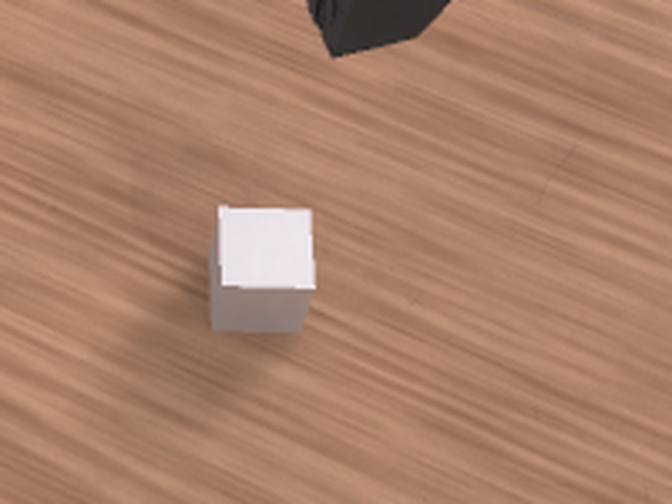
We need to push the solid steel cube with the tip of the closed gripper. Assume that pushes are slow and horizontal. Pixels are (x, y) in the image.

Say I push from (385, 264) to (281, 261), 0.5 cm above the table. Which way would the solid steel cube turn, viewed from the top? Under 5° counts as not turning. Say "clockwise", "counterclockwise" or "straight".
counterclockwise

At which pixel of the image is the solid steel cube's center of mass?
(260, 270)

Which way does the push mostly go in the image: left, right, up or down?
left
